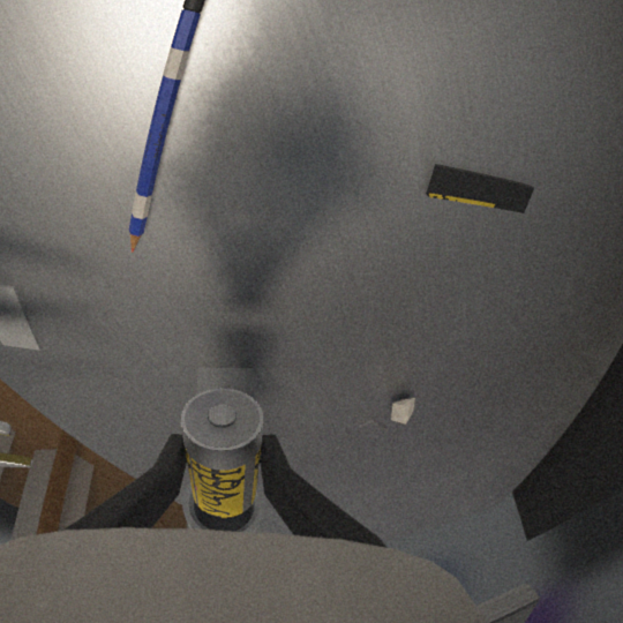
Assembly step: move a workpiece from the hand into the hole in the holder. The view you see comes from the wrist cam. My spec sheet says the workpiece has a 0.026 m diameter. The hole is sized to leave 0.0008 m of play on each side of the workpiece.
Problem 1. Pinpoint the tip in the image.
[224, 490]
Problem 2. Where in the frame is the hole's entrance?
[224, 503]
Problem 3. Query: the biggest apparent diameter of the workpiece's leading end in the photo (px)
63
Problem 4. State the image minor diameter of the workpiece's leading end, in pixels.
52
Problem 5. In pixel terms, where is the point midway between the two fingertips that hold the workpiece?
[223, 449]
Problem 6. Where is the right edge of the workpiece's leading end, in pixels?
[256, 489]
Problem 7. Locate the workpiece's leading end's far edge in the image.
[224, 464]
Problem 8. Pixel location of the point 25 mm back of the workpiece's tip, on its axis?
[223, 459]
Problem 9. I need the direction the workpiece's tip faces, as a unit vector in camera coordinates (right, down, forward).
[0.00, 0.89, 0.46]
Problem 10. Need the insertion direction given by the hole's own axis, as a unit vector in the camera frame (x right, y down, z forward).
[-0.02, 0.80, 0.60]
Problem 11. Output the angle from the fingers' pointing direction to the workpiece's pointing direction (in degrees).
63
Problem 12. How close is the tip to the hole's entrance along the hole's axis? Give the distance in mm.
18 mm
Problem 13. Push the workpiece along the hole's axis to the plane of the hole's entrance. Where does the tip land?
[224, 501]
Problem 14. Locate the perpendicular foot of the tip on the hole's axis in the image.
[224, 492]
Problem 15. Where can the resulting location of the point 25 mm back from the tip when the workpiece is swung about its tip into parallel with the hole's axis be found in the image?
[224, 469]
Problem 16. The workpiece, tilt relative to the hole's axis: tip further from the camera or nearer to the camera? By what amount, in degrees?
10° nearer
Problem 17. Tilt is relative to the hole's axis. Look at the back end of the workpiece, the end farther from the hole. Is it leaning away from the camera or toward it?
Away
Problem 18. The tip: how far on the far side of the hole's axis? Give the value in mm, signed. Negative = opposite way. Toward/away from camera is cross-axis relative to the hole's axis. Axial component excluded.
1
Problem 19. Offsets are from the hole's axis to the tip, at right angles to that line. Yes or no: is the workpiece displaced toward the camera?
No
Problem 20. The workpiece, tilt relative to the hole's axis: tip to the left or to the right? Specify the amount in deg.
1° right
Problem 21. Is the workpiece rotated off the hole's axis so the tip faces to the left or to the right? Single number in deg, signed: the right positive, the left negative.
1
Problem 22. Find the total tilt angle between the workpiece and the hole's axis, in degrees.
10
